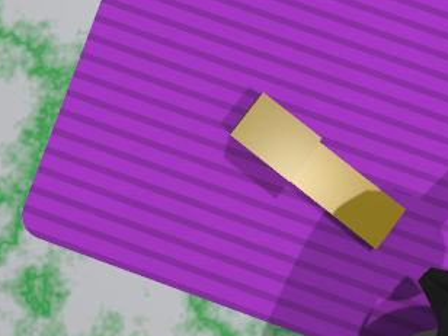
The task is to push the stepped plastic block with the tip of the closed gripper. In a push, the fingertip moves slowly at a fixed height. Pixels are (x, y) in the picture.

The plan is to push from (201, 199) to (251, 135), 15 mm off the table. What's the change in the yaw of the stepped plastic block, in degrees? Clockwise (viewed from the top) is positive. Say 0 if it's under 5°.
15
